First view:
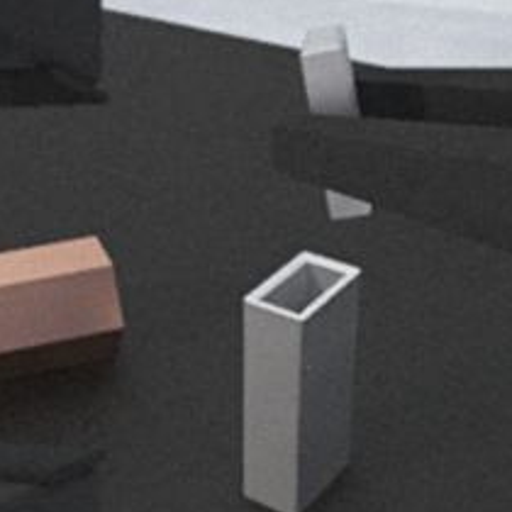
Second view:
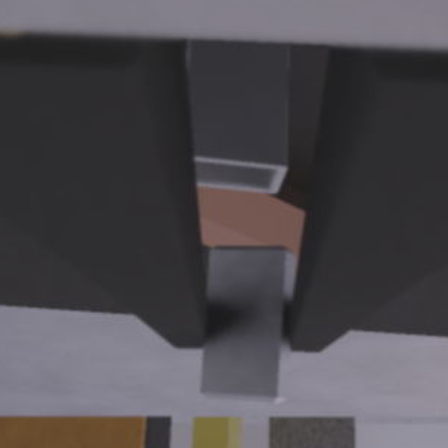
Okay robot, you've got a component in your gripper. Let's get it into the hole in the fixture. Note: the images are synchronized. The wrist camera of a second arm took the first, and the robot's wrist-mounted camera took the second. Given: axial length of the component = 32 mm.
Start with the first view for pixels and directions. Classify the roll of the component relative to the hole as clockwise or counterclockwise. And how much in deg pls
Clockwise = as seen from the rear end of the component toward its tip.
counterclockwise, 28.4°
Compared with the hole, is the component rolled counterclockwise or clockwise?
counterclockwise
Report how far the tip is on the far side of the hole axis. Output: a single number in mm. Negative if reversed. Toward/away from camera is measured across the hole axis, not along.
-9.0
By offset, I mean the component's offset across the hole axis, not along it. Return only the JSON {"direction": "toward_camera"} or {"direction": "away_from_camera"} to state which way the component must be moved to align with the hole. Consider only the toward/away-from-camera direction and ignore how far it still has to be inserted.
{"direction": "away_from_camera"}
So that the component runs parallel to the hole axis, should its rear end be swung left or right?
right
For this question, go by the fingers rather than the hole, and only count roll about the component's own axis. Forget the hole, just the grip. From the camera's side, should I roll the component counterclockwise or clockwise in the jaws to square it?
clockwise
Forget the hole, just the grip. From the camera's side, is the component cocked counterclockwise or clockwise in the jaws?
counterclockwise
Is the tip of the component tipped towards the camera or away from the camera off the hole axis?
towards
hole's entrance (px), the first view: (303, 284)
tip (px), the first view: (353, 205)
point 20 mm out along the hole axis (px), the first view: (306, 196)
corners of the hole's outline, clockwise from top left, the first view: (257, 298), (307, 258), (347, 271), (298, 312)
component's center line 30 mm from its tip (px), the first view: (324, 47)
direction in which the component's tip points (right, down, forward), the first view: [0.22, 0.91, 0.36]
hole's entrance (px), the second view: (232, 175)
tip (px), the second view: (253, 247)
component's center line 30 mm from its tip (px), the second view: (244, 389)
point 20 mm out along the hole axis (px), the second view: (229, 255)
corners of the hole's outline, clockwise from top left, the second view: (193, 161), (276, 170), (269, 188), (189, 180)
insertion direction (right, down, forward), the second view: [0.01, -0.95, 0.32]
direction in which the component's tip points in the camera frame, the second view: [0.06, -0.99, 0.08]
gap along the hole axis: 22.8 mm
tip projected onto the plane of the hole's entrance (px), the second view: (256, 151)
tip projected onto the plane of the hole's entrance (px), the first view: (347, 310)
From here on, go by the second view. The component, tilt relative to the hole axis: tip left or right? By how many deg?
right, 1.8°
